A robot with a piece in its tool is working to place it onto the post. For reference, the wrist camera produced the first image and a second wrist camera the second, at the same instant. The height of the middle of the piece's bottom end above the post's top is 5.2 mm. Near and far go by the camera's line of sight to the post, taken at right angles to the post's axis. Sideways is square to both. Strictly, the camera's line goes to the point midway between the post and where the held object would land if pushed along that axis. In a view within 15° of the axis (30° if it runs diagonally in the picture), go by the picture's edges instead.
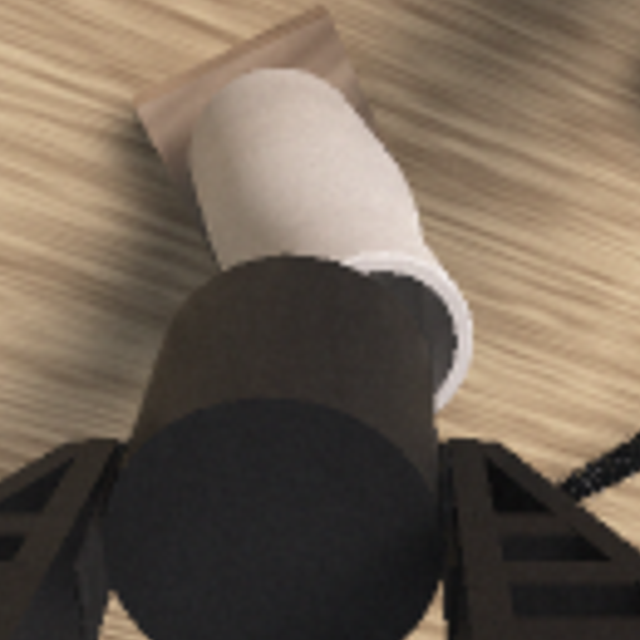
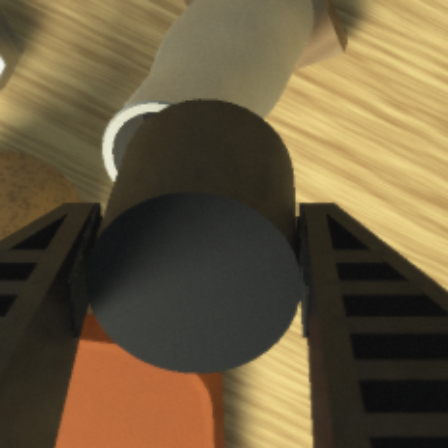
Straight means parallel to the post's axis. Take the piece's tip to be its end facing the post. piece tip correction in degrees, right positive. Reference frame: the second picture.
8.9
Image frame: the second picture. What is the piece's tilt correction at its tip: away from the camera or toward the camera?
The tip needs 7.2° toward the camera.
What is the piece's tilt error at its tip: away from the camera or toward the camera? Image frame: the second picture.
The tip is off by 7.2° away from the camera.
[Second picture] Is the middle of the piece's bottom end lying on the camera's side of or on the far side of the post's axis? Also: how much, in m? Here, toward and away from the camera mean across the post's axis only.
0.0042 m to the camera's side
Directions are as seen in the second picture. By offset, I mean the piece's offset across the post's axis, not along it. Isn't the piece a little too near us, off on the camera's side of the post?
Yes
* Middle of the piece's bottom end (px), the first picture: (295, 383)
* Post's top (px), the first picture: (377, 349)
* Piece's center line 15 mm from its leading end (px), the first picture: (284, 471)
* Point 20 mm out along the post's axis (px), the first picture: (429, 448)
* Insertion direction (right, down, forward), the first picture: [-0.20, -0.43, 0.88]
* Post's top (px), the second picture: (161, 159)
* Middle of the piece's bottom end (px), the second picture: (207, 179)
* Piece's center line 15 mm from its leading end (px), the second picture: (200, 236)
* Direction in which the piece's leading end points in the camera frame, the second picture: [0.00, -0.47, 0.88]
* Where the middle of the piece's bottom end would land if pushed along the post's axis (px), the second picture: (217, 162)
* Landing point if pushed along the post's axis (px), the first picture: (287, 359)
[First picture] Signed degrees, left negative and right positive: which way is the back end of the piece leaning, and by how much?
-11.1°
